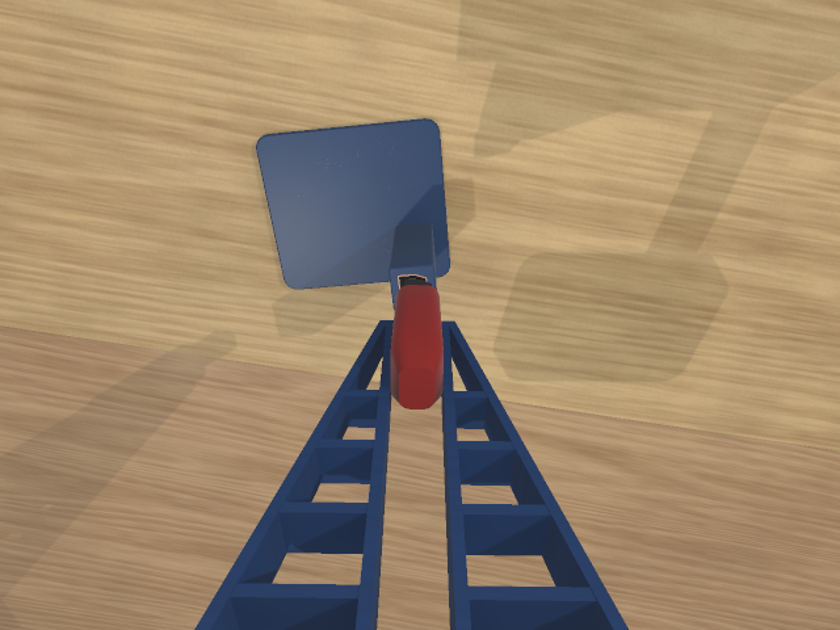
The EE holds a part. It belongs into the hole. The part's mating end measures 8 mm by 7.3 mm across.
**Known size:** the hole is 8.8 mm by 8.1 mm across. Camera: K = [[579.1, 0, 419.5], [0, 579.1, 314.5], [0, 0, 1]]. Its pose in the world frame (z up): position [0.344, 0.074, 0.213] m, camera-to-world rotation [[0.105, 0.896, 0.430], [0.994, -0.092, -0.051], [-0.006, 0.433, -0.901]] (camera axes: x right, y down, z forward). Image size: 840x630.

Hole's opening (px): (413, 288)
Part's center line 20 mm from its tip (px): (417, 325)
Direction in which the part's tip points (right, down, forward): [0.00, -0.41, 0.91]
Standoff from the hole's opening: 25 mm
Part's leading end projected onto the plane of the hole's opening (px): (418, 260)

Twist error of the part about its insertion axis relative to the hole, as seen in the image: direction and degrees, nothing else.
clockwise 6°

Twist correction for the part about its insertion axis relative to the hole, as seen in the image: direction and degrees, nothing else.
counterclockwise 6°

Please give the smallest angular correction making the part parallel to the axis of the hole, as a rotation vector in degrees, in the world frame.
[0, 1, 0]

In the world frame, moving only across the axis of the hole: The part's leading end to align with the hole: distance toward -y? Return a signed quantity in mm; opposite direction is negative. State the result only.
3

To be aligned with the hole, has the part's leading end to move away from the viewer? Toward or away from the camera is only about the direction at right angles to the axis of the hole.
Yes

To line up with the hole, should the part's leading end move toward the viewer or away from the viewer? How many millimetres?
9 mm away

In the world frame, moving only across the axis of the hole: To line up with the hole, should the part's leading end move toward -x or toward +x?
+x

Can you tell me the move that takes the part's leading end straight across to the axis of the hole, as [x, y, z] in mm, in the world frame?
[9.1, -2.6, 0.0]

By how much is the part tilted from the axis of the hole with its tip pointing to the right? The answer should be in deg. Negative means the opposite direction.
0
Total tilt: 1°
